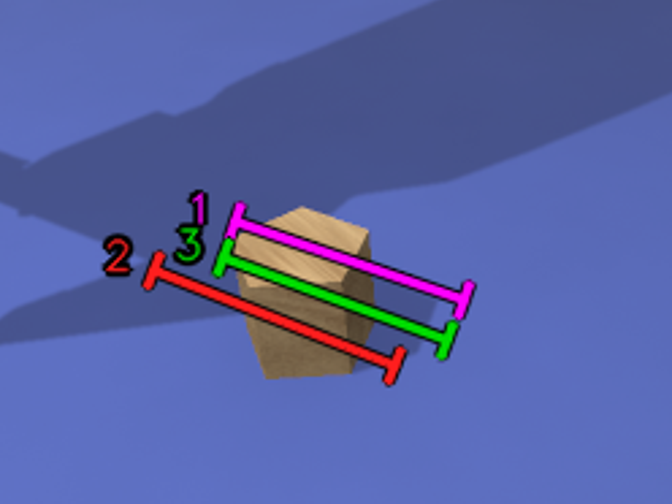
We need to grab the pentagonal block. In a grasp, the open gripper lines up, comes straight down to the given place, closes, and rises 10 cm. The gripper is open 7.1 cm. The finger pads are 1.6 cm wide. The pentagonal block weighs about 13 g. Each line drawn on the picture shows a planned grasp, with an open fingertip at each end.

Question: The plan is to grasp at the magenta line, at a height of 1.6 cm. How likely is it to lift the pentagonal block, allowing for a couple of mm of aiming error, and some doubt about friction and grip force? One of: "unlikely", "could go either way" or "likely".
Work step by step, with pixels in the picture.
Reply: Open fingertips: (235, 221) and (463, 300)
Way in: clear.
The fingers overlap it by 1.2 cm from their tips.
Width at the pads: 2.5 cm
Once gripped, the pads press on it about 20° from head-on.
Weight: about 13 g
Center of mass: (304, 294), 1.2 cm horizontally from the middle of where it's gripped
The pads can hold that.
Answer: likely
